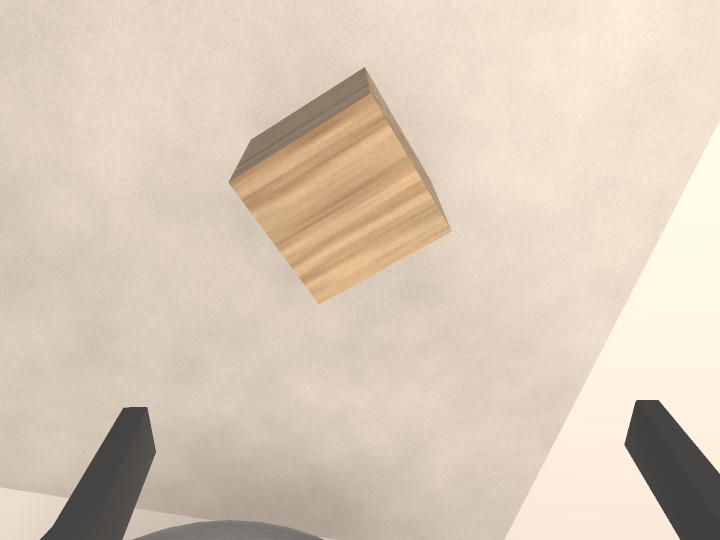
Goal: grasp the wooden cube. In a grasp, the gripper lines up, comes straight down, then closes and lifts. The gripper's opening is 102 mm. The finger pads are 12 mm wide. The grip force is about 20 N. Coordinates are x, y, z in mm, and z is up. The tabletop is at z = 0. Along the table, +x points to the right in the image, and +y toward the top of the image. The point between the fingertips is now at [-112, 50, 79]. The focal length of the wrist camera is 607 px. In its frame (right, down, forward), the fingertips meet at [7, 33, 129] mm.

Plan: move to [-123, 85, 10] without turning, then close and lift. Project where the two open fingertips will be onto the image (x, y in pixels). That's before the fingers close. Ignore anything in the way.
[161, 170] and [515, 168]

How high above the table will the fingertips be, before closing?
10 mm

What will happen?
It's held firmly, and lifts cleanly.

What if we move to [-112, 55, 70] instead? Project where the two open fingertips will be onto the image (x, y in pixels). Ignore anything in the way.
[159, 385] and [618, 379]

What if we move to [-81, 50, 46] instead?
[309, 343] and [696, 339]
